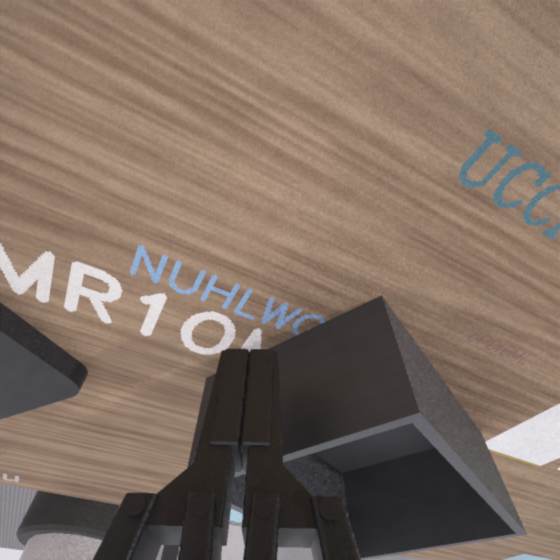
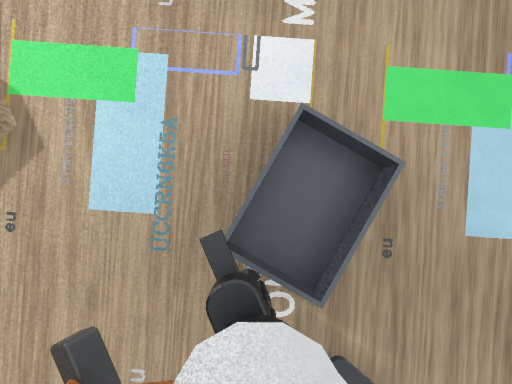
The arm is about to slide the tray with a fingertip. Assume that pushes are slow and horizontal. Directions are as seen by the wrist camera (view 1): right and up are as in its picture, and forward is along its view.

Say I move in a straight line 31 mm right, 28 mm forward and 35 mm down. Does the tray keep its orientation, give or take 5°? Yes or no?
Yes
